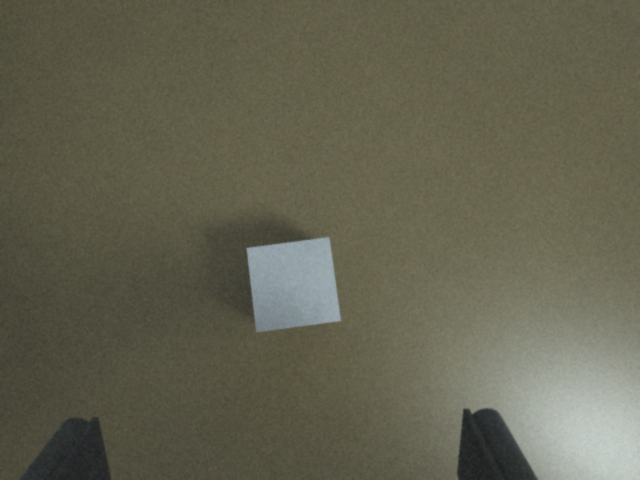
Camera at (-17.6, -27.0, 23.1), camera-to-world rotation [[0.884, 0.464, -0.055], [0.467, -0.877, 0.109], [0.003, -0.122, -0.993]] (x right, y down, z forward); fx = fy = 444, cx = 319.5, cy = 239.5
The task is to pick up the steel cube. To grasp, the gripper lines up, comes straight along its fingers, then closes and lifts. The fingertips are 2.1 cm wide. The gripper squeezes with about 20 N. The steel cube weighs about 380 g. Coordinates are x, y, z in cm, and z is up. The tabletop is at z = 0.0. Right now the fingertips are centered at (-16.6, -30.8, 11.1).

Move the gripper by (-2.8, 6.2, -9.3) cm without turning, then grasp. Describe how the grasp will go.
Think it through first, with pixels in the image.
Open fingertips: (214, 234) and (402, 230)
Their height above the table: 1.8 cm
Way in: clear.
The fingers overlap it by 2.6 cm from their tips.
Width at the pads: 3.6 cm
Once gripped, the pads press on it head-on.
Weight: about 380 g
Center of mass: (295, 285)
The pads can hold that.
Answer: It's held firmly, and lifts cleanly.

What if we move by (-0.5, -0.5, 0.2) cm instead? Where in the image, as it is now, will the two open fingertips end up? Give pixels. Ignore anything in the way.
(74, 462) and (434, 454)

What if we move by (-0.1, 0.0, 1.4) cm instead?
(71, 469) and (474, 459)

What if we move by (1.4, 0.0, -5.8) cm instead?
(209, 416) and (446, 410)

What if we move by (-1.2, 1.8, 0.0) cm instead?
(101, 362) and (447, 354)

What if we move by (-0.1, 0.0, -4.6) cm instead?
(165, 404) and (417, 398)

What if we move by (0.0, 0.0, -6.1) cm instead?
(179, 396) and (411, 391)

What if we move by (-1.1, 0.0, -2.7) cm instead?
(118, 403) and (402, 397)
